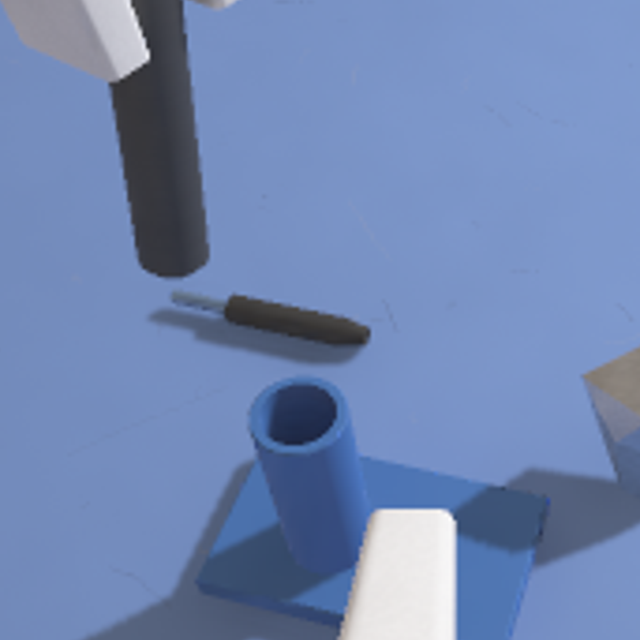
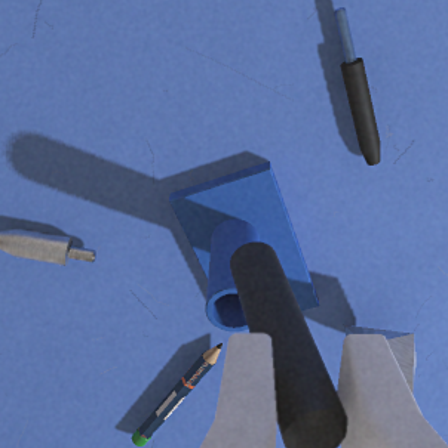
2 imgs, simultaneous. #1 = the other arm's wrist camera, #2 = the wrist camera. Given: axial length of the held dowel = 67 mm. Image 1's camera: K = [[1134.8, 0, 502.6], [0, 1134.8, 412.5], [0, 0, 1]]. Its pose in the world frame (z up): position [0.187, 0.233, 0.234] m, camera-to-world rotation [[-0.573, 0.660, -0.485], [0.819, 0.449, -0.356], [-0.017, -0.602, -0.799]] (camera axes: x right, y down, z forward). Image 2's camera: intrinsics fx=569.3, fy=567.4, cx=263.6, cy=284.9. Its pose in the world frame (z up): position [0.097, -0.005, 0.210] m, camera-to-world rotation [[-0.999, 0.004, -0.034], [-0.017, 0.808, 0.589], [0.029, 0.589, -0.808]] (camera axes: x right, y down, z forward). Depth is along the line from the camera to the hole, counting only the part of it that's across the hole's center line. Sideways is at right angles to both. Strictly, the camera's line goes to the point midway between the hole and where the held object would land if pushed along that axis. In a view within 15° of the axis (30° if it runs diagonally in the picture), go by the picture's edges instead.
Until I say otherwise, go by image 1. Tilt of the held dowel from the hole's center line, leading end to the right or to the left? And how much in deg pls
Left, 9°
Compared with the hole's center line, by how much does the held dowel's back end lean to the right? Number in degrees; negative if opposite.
+9
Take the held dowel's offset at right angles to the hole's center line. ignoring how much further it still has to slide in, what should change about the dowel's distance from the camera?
make it closer
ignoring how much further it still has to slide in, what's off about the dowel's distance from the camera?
it's too far
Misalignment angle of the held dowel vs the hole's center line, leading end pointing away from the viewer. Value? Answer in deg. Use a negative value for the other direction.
-6
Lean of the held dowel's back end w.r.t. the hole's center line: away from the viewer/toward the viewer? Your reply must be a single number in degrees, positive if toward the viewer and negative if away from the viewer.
-6
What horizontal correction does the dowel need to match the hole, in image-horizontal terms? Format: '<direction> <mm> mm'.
right 14.2 mm
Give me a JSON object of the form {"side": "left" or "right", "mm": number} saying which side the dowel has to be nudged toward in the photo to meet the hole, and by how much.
{"side": "right", "mm": 14.2}
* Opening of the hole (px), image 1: [298, 414]
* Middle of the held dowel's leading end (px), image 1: [174, 263]
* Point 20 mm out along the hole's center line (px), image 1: [280, 348]
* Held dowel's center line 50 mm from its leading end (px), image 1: [142, 25]
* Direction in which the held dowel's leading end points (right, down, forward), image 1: [-0.09, 0.71, 0.69]
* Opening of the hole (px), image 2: [234, 310]
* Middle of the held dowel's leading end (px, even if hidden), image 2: [252, 258]
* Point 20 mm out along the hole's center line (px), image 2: [233, 349]
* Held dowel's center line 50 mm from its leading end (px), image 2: [297, 381]
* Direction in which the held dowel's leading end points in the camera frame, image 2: [-0.22, -0.58, 0.79]
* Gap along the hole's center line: 18.0 mm
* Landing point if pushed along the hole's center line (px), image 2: [251, 227]
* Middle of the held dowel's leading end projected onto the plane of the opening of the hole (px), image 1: [196, 323]
